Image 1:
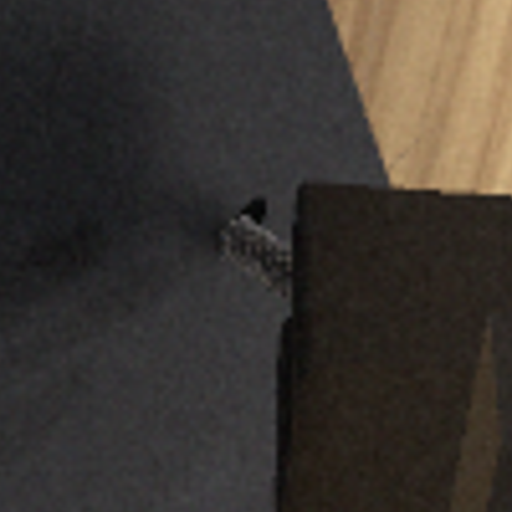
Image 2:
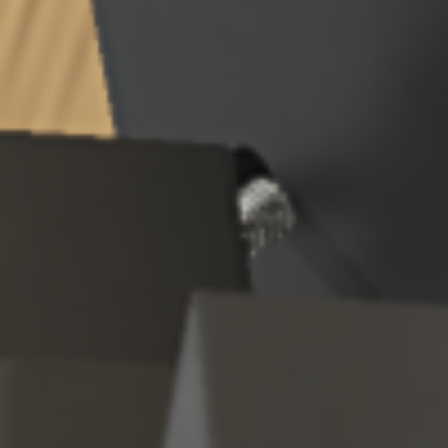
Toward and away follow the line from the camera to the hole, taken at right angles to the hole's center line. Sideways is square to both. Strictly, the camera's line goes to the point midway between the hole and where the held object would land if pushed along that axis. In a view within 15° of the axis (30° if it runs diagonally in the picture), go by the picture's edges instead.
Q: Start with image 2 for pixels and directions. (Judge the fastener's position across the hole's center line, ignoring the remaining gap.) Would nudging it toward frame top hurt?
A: No
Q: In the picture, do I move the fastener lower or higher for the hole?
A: Move it higher in the picture.
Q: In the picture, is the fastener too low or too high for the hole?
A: It's too low in the picture.
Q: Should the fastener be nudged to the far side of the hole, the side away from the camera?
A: Yes
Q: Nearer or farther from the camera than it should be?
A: nearer
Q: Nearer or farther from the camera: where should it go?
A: farther
